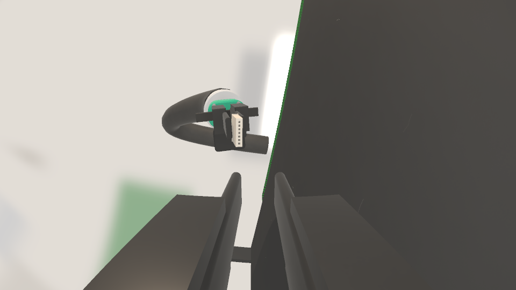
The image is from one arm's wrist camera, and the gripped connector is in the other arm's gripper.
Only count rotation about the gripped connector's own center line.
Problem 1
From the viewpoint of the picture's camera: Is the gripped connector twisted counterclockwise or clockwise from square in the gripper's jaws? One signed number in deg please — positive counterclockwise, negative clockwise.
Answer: -5
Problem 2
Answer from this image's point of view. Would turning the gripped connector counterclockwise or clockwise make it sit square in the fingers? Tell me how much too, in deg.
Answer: Counterclockwise, 5°
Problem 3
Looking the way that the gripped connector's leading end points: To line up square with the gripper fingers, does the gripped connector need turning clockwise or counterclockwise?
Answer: Clockwise
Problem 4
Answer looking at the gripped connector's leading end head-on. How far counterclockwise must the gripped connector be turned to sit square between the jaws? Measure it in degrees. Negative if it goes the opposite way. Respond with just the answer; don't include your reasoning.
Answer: 5
